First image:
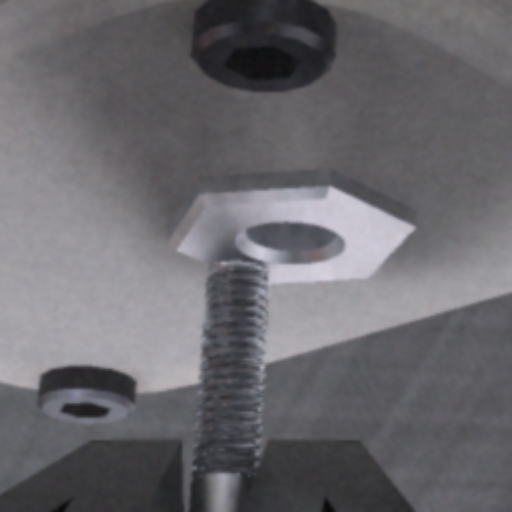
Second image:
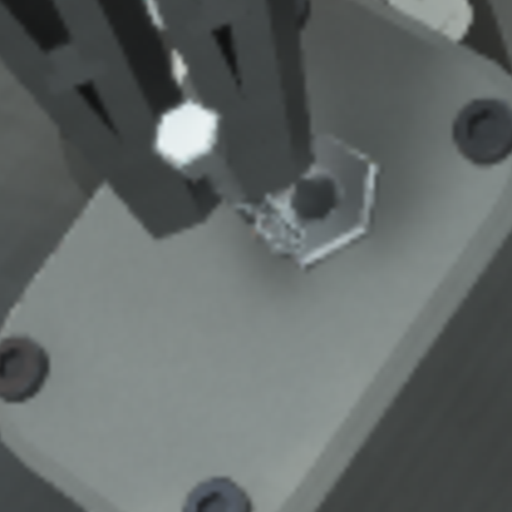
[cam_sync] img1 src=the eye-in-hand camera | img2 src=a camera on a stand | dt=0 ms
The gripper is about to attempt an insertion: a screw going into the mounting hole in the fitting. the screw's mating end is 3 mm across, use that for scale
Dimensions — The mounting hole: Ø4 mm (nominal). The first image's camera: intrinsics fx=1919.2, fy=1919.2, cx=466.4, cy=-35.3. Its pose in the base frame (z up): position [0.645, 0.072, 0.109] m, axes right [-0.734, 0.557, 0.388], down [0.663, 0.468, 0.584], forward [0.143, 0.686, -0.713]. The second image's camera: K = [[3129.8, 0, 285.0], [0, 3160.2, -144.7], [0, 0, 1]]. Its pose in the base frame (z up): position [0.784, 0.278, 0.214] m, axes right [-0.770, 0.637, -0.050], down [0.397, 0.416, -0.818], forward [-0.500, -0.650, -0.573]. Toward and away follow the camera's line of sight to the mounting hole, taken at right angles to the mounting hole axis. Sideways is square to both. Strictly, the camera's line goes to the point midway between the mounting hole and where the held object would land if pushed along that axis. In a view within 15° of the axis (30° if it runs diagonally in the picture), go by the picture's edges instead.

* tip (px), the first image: [238, 272]
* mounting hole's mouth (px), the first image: [290, 243]
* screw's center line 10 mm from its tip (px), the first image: [224, 489]
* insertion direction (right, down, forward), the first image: [0.00, -0.86, 0.51]
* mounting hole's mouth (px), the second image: [312, 196]
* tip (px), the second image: [288, 239]
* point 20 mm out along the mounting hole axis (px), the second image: [206, 83]
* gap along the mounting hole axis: 0.2 mm
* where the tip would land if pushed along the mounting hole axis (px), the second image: [289, 240]
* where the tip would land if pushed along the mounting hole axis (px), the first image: [238, 268]

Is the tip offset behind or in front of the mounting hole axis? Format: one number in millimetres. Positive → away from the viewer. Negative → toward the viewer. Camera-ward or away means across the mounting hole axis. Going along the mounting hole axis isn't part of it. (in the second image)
-1.4

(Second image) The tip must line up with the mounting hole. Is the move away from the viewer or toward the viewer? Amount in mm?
1.4 mm away

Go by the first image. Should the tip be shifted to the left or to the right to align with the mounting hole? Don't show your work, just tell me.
right

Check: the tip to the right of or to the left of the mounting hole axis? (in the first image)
left
